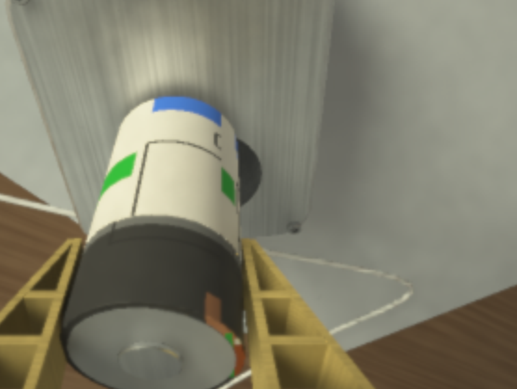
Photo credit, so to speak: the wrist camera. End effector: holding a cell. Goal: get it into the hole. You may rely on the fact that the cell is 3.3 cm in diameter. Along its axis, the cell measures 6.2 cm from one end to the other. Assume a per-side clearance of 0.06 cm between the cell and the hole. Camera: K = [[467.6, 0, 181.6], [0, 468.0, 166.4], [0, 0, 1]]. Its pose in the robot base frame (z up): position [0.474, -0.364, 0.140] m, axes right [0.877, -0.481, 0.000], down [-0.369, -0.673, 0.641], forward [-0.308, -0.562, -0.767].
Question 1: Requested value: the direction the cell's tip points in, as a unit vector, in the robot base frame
[0.06, -0.03, -1.00]
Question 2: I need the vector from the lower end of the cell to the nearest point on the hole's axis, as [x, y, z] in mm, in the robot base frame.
[0.6, -16.0, 0.0]
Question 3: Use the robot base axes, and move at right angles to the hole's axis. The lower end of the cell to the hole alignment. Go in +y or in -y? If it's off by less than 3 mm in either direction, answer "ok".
-y
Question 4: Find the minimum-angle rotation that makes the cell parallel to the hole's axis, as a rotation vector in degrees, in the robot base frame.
[2, 3, 0]
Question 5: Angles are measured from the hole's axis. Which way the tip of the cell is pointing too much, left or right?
It points too much to the right.
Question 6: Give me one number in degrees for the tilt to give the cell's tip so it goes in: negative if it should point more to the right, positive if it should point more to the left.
+3.8°
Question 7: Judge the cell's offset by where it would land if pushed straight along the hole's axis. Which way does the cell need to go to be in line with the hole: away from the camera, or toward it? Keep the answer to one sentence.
It needs to go away from the camera.
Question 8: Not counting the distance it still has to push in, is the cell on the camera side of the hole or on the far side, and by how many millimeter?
On the camera side, 14.0 mm.
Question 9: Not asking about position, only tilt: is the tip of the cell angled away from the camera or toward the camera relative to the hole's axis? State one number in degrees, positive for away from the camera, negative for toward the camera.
+0.1
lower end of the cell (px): (177, 147)
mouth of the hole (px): (204, 177)
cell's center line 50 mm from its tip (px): (157, 303)
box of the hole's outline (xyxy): [147, 131, 261, 217]
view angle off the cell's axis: 37.7°
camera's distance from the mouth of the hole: 14.0 cm
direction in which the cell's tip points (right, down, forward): [0.07, -0.64, 0.77]
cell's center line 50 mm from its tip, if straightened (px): (175, 304)
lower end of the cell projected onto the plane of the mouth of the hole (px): (177, 140)
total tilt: 3.8°
